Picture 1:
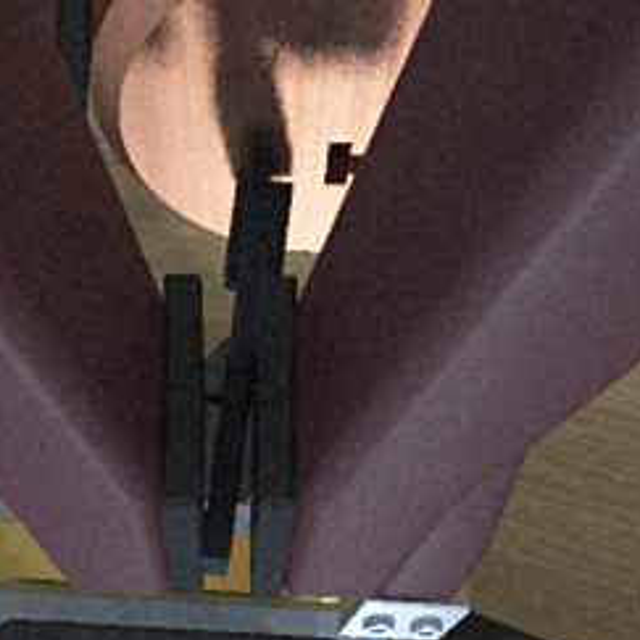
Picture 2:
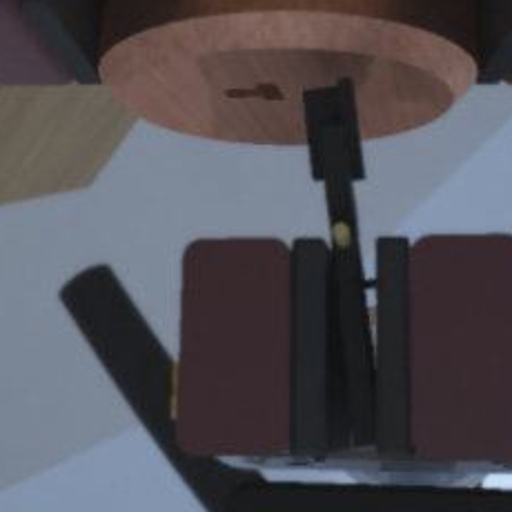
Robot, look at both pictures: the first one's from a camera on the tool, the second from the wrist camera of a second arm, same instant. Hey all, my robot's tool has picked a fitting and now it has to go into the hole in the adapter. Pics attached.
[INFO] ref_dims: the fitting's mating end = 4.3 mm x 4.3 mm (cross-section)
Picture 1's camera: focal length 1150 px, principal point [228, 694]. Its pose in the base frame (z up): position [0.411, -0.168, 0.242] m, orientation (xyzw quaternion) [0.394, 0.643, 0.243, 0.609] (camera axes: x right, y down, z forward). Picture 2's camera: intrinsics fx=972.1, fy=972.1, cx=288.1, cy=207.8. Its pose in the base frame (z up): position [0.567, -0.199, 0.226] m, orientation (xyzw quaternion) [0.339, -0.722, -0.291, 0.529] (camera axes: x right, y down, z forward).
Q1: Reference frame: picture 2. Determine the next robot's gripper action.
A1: Tilt the fitting's rear end 6° left and 8° away from the camera, pivoting on its tip. Shift the fitting 6.6 mm left and 2.6 mm away from the camera. Then slide it straight in.
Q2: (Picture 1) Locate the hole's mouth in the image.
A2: [358, 164]
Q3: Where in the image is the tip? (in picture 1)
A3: [265, 185]
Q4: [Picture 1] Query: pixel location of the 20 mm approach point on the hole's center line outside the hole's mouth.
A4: [361, 411]
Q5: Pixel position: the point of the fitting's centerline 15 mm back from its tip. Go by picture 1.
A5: [240, 374]
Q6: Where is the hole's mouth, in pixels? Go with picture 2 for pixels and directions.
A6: [252, 92]
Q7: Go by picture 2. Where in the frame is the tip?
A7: [328, 91]
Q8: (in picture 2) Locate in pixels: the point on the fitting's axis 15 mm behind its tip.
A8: [348, 260]
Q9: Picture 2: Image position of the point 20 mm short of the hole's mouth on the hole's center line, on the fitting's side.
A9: [249, 320]
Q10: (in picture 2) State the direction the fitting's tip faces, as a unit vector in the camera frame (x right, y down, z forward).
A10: [-0.09, -0.94, 0.32]
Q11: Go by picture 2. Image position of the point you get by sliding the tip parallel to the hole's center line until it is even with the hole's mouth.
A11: [328, 84]
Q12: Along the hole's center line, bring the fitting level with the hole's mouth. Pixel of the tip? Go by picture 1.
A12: [265, 177]
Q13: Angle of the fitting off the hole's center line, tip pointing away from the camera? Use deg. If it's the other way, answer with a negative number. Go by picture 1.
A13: -6
